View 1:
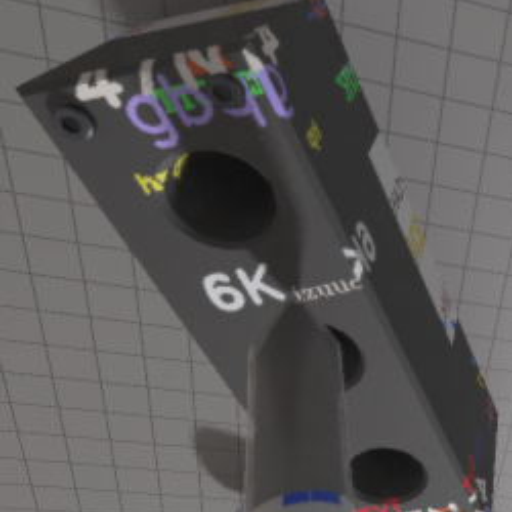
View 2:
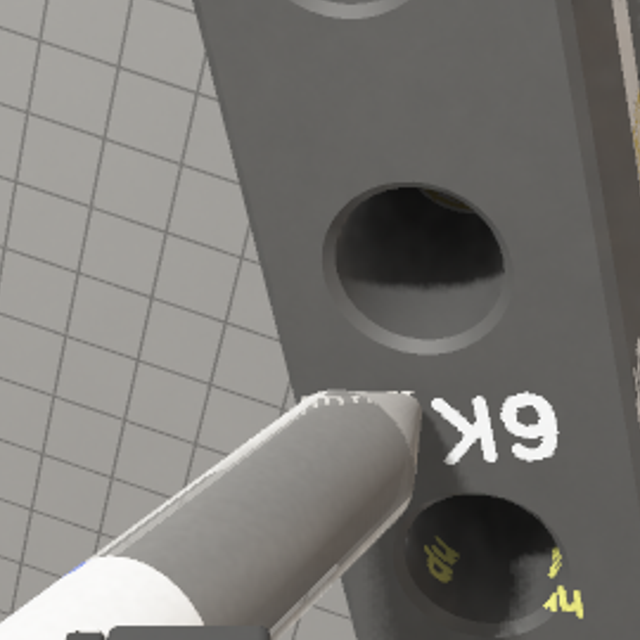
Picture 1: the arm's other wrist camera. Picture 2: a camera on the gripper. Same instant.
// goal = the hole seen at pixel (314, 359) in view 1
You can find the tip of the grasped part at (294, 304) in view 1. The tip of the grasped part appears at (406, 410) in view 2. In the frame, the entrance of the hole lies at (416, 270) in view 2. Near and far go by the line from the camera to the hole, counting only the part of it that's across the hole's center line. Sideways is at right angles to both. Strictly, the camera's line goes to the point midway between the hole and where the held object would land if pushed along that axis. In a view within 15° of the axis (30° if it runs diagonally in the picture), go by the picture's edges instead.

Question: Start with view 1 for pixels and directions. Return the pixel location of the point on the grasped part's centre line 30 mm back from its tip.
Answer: (298, 455)

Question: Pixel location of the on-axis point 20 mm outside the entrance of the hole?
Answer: (279, 443)

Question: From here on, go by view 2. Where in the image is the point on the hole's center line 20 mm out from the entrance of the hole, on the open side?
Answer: (360, 401)

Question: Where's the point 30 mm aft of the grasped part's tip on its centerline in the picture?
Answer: (218, 572)

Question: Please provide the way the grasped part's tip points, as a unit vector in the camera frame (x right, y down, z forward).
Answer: [0.36, -0.16, 0.92]

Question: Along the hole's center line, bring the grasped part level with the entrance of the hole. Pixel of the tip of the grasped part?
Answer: (411, 397)

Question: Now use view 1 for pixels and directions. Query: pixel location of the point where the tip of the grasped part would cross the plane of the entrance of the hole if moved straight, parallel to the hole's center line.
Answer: (298, 297)

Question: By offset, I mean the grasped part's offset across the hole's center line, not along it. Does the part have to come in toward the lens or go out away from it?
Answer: out

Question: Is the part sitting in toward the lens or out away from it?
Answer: in

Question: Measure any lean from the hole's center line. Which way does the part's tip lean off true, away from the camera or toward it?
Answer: Toward

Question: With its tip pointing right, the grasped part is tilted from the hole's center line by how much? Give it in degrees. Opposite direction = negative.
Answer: -17.0

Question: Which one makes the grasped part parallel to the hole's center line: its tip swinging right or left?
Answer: Right

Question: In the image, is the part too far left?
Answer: Yes

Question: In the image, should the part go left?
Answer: No
